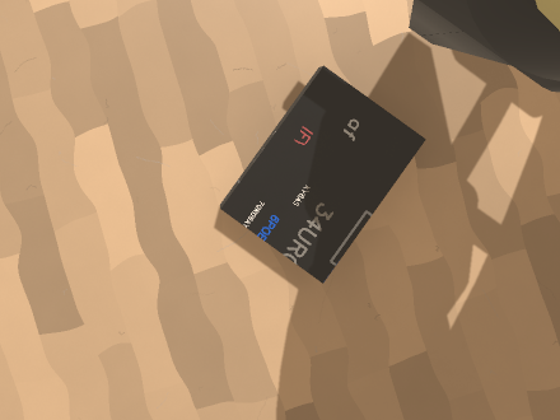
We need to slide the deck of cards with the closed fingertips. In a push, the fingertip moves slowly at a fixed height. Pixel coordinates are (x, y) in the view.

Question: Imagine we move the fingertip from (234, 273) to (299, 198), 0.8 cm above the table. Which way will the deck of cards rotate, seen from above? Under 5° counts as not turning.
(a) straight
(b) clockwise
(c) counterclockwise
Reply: a
